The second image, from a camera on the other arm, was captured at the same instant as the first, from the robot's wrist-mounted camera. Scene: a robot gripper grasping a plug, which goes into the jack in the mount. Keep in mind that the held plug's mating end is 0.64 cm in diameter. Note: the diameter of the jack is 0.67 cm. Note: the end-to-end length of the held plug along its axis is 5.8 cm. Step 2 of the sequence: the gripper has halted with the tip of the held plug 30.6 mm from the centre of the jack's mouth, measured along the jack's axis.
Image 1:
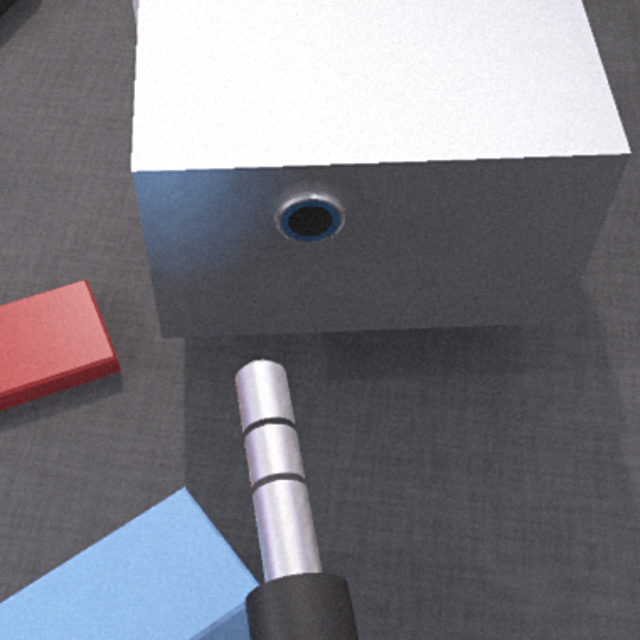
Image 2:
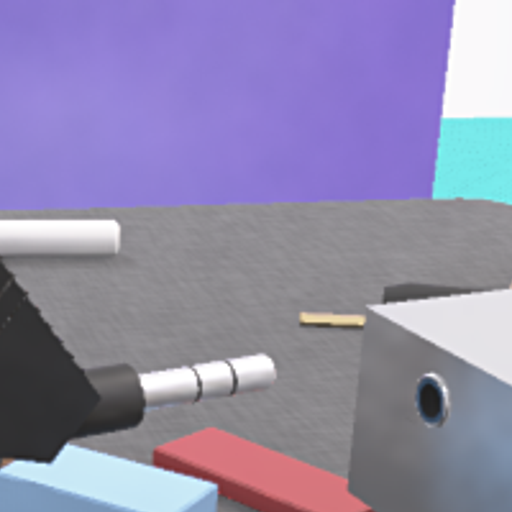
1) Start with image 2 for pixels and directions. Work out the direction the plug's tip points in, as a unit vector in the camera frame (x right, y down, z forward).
[0.84, -0.16, 0.51]
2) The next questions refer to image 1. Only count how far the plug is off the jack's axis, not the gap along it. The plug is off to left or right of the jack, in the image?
Left
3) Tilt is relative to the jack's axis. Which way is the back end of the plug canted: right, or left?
It's canted right.
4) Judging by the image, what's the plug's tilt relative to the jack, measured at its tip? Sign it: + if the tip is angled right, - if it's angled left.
-6°
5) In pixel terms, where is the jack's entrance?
[310, 221]
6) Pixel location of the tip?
[259, 370]
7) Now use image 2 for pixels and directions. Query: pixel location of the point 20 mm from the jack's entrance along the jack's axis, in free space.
[339, 414]
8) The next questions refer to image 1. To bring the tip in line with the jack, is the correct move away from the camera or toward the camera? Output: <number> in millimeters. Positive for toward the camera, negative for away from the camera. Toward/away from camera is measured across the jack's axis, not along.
-7
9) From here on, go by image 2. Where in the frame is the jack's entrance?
[430, 400]
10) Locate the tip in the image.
[267, 371]
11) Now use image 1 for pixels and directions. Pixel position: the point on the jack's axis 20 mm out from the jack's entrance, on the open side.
[319, 331]
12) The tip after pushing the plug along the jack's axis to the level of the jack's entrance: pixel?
[252, 191]
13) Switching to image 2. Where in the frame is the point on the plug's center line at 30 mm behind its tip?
[127, 395]
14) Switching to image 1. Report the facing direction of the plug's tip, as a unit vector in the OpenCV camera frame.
[-0.15, -0.83, 0.53]
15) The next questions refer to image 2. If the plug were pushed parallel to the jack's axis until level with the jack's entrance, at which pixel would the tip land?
[408, 352]
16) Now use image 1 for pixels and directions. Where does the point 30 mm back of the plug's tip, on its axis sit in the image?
[296, 594]
